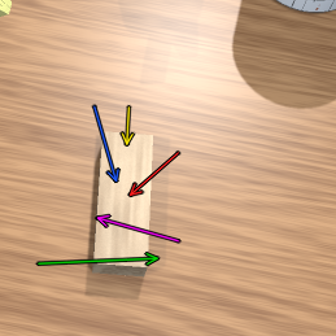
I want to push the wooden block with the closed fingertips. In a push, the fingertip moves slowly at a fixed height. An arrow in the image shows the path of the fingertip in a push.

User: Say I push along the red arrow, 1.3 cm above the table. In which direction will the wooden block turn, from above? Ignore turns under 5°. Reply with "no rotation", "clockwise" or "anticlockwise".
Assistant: anticlockwise
